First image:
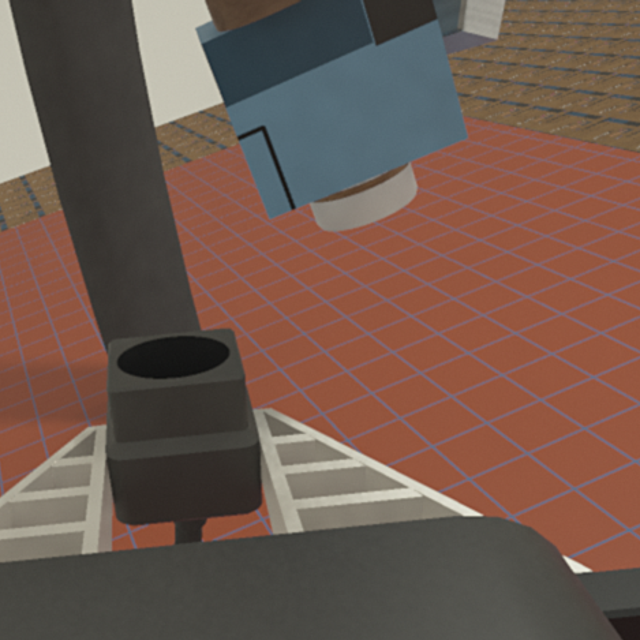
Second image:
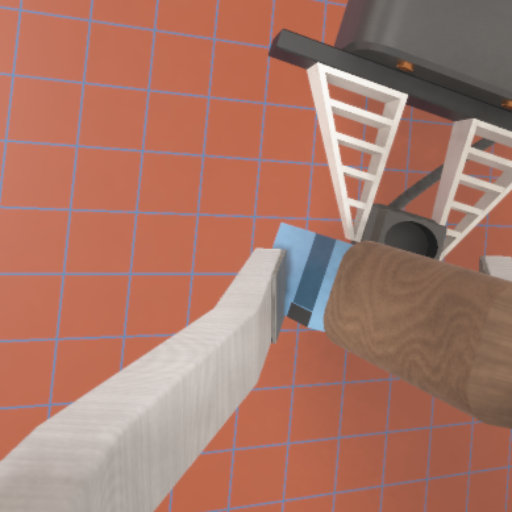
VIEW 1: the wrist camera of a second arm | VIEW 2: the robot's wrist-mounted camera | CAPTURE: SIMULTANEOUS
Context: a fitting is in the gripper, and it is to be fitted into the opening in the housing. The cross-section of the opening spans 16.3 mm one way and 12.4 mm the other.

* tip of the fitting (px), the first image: (367, 209)
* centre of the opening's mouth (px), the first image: (173, 356)
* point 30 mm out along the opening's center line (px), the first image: (151, 147)
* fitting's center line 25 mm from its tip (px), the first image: (314, 46)
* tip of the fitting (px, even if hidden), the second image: (302, 269)
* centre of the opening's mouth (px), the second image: (411, 243)
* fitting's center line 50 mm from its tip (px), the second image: (425, 318)
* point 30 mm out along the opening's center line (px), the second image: (453, 251)
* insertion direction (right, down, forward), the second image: [-0.31, 0.10, 0.95]
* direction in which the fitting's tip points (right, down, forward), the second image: [-0.57, -0.03, 0.82]
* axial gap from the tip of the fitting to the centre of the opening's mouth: 13.8 mm
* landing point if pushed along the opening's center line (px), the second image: (291, 264)
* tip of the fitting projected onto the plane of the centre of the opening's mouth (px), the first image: (365, 293)
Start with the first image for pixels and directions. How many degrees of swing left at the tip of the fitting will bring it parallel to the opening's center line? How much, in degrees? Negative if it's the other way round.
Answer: 18
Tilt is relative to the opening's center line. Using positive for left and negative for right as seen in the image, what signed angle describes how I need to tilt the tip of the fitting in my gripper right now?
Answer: 18°
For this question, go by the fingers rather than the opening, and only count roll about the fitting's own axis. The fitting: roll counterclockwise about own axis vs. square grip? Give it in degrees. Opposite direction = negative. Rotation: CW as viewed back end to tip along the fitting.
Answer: -20
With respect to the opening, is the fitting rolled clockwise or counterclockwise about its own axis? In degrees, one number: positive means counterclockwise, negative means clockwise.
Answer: -2
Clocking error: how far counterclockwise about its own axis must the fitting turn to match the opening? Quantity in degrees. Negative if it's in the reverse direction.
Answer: 2
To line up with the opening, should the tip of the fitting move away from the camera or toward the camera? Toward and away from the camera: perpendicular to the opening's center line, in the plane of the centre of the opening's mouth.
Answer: toward
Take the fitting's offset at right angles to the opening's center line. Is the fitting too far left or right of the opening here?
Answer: right
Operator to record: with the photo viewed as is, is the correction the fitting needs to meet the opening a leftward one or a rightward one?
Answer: Leftward
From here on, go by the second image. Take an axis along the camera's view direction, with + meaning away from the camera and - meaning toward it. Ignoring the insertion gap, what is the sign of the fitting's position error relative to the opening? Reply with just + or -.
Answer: -
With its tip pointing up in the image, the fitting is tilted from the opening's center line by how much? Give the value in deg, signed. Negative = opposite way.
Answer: 1
